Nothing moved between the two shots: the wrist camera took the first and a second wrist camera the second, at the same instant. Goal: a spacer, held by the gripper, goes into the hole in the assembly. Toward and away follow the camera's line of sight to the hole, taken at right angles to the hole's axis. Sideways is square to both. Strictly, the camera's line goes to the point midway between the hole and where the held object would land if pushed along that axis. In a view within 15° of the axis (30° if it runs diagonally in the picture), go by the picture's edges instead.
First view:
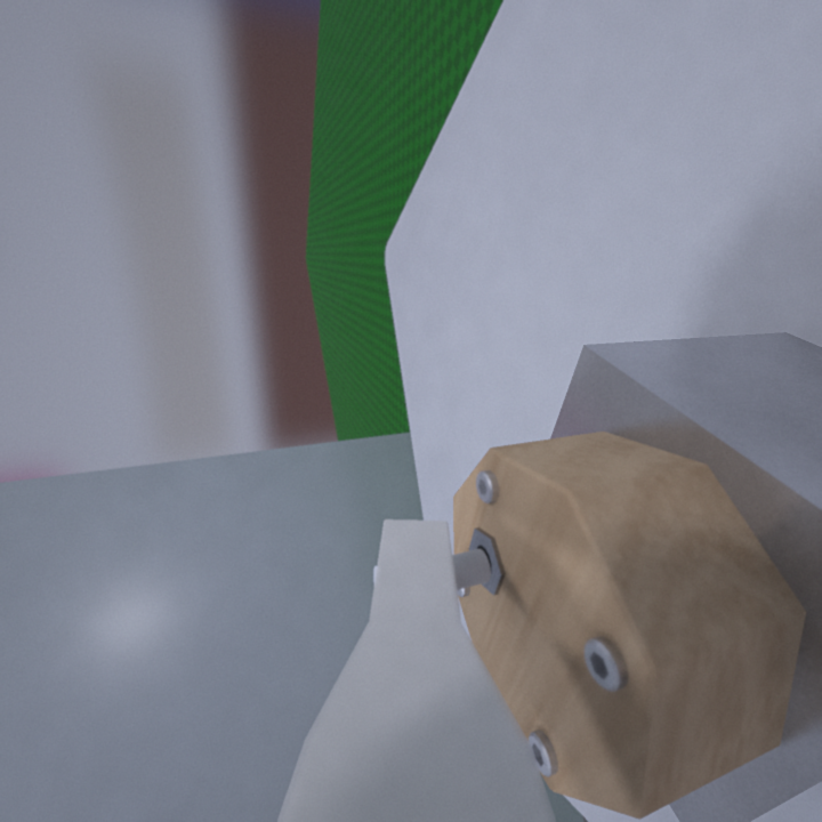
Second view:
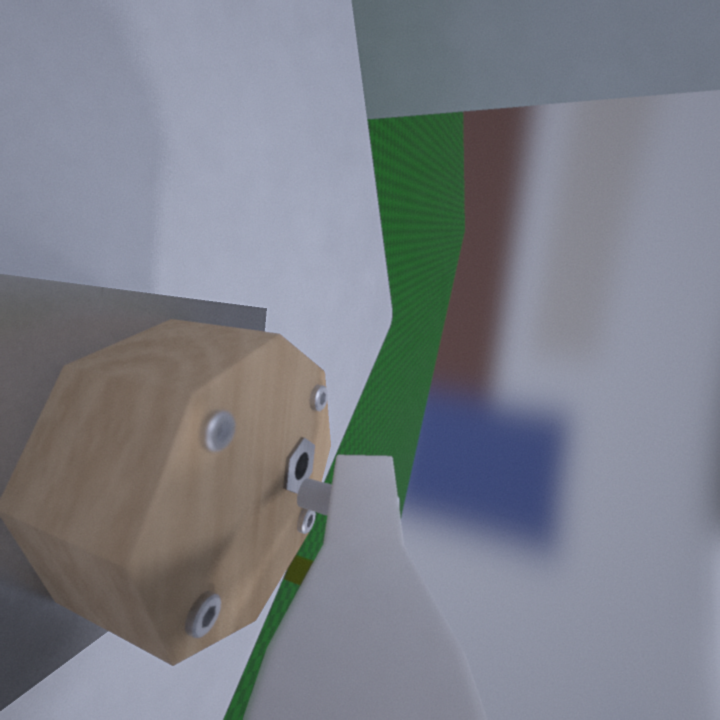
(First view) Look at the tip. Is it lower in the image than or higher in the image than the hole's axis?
Lower

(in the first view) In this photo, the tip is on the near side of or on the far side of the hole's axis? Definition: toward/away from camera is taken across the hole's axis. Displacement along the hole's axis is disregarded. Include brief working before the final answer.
The first view: tip at [482, 565], hole at [483, 560]
The second view: tip at [304, 492], hole at [301, 466]
Let g be the gap along the axis, d the offset away from the first view's camera, and s the offset downward in the first view
s ≈ 0.8 mm
In the first view it looks 0.5 mm out along the axis: 0.91 g + 0.42 d = 0.5
In the second view it looks 5.5 mm across the axis (down is positive): -0.99 d - 0.14 s = 5.5
Solving: g = 3.2 mm, d = -5.7 mm
Final answer: Near side
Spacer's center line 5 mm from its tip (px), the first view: [460, 570]
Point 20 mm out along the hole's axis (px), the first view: [395, 581]
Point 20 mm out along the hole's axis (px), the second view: [380, 486]
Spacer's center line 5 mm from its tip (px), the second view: [323, 498]
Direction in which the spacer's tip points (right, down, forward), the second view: [-0.93, -0.14, 0.34]
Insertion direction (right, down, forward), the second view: [-0.93, -0.14, 0.34]
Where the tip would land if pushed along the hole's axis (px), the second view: [292, 488]
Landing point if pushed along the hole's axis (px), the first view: [496, 562]
